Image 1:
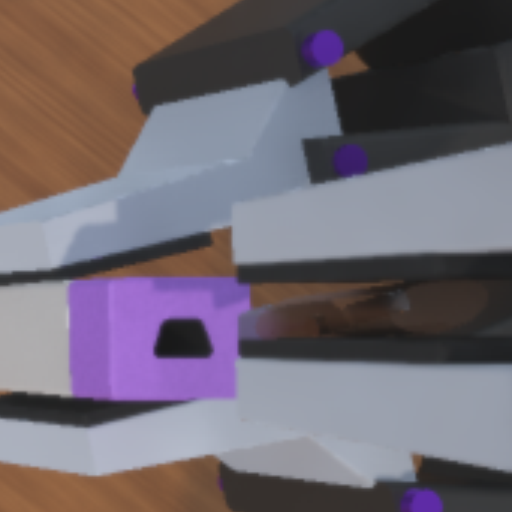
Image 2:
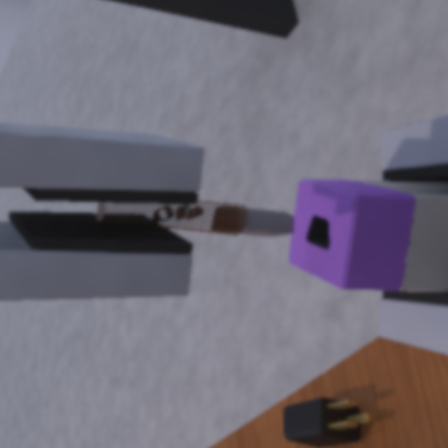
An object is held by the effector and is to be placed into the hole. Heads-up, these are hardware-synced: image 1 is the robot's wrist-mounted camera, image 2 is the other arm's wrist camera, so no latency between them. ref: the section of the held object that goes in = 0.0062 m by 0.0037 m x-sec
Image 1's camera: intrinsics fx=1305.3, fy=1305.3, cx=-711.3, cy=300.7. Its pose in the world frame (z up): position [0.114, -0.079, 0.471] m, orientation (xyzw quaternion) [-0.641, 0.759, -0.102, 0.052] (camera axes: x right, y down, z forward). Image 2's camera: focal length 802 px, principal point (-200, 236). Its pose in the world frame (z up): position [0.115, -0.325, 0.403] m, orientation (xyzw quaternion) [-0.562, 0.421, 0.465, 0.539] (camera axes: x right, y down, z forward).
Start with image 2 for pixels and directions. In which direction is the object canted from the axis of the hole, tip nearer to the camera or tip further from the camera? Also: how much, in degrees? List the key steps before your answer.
If it were straight, the object would be seen about 64° from end-on
It's seen about 71° from end-on
Its back end leans 71 - 64 = 7° further from the camera, so its tip points nearer to the camera
Answer: nearer, 7°

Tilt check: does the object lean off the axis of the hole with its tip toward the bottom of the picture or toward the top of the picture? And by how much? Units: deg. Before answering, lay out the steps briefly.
Tip at (289, 225)
20 mm back along its center line: (151, 210)
If it were straight, that would be at (154, 222)
The difference has a component of 11.8 px toward the top of the picture
At about 6.38 px/mm, that's 11.8 / 6.38 = 1.8 mm
Its back end leans asin(1.8 / 20) = 5° that way, so its tip points toward the bottom of the picture
Answer: down, 5°

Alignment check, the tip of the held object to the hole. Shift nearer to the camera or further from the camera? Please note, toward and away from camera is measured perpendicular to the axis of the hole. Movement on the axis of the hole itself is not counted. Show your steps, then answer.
Image 2: tip at (289, 225), hole at (318, 231)
Image 1: tip at (255, 324), hole at (183, 338)
Let g be the gap along the axis, d the offset away from image 2's camera, and s the offset downward in image 2
s ≈ -0.9 mm
In image 2 it looks 3.8 mm out along the axis: 0.89 g + 0.46 d = 3.8
In image 1 it looks 6.8 mm out along the axis: 0.58 g - 0.8 d + 0.18 s = 6.8
Solving: g = 6.4 mm, d = -4.1 mm
Answer: further

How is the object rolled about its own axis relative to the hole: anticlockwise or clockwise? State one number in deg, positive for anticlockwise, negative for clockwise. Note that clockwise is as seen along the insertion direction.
16

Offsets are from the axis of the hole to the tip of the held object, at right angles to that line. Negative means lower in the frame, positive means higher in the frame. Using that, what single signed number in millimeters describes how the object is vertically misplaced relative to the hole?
+0.9 mm

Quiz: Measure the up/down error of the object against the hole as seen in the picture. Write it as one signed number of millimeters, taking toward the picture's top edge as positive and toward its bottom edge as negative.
+0.9 mm
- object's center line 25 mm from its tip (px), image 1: (418, 307)
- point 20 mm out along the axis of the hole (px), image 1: (318, 340)
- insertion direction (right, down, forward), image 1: [-0.02, 0.02, 1.00]
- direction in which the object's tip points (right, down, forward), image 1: [0.12, 0.08, 0.99]
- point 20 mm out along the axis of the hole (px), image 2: (187, 228)
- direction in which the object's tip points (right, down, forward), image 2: [0.97, 0.12, -0.21]
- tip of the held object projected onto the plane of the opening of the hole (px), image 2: (333, 226)
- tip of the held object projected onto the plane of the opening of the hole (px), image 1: (214, 324)

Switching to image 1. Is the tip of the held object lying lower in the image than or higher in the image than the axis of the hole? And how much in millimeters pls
higher, 1.7 mm

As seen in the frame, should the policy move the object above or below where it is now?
Below
